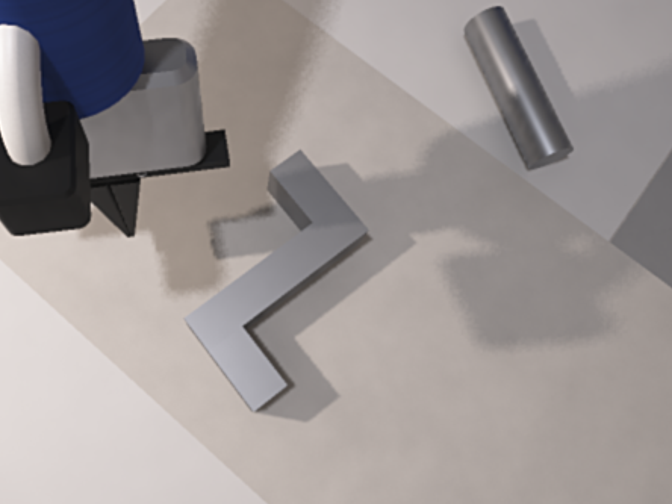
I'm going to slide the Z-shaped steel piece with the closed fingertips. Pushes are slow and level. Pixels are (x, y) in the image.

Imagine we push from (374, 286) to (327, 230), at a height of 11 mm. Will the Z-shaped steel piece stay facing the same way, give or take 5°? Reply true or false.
false
